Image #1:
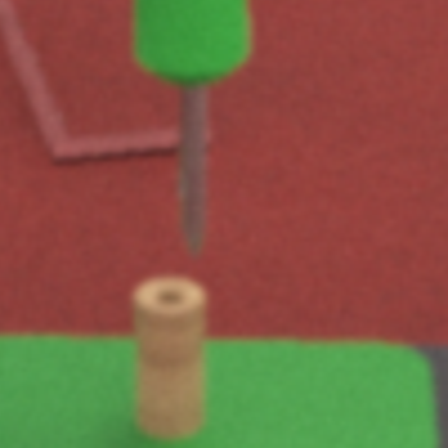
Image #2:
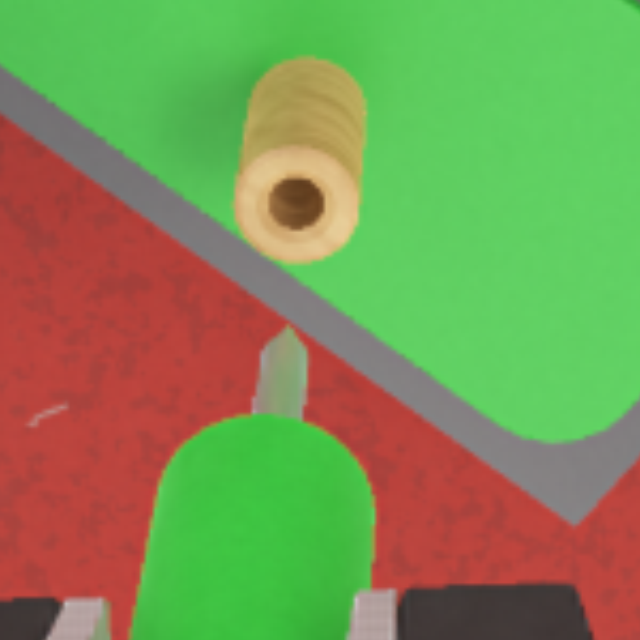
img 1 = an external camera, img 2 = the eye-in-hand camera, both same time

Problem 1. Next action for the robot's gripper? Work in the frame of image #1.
Move the grasped tool 2.6 mm left and 4.1 mm to the far side. Then slide it straight in.
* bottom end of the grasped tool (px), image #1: (194, 259)
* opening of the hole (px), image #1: (169, 293)
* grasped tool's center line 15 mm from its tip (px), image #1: (192, 123)
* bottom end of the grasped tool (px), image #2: (288, 330)
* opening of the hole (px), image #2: (296, 207)
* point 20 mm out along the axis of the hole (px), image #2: (278, 353)
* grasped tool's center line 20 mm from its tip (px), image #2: (267, 491)
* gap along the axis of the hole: 6.2 mm
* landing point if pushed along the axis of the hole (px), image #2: (293, 286)
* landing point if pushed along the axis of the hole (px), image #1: (194, 312)
